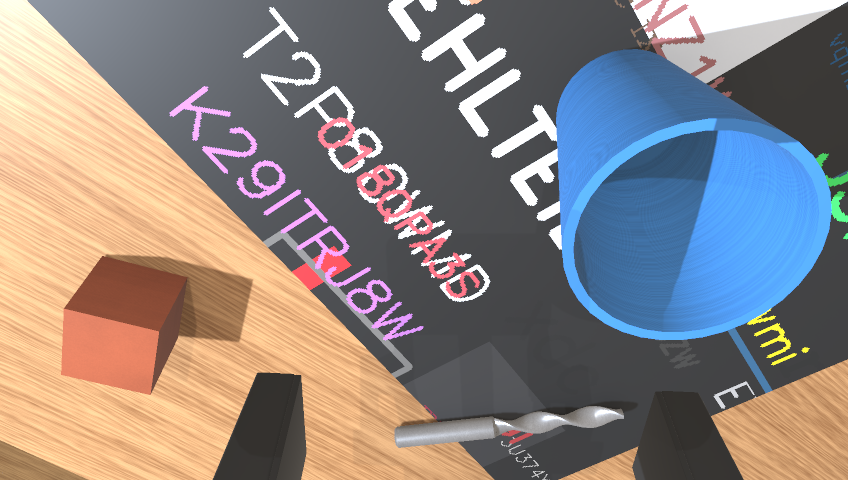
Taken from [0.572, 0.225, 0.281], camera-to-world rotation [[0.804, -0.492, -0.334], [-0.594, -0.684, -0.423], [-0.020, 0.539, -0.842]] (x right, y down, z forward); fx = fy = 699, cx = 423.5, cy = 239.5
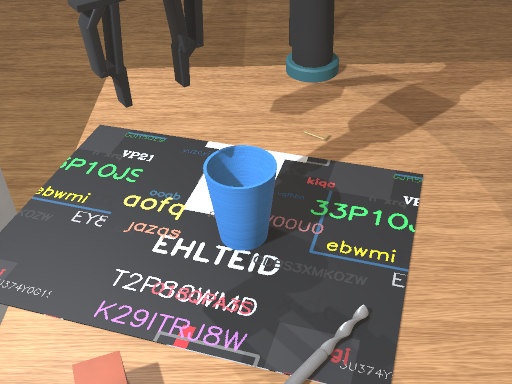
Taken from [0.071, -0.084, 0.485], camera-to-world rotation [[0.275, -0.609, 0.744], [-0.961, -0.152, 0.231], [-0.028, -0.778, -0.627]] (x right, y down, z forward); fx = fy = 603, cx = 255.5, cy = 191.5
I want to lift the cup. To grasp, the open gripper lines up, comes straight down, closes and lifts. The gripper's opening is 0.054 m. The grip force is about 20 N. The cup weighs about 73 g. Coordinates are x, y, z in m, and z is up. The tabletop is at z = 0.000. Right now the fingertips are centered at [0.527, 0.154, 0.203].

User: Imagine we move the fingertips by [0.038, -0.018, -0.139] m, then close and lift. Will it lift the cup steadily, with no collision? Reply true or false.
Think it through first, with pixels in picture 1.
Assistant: Open fingertips: [502, 72] and [671, 81]
Their height above the table: 0.064 m
Way in: a finger hits the cup at [707, 122].
Answer: false

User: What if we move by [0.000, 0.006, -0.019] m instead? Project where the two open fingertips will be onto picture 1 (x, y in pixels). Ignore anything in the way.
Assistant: [297, 313] and [600, 327]
